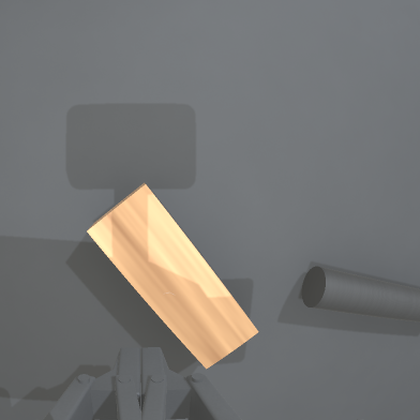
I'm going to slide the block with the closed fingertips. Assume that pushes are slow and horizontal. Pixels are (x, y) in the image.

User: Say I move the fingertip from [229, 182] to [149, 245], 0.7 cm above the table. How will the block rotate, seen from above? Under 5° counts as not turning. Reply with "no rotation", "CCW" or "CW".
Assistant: CCW
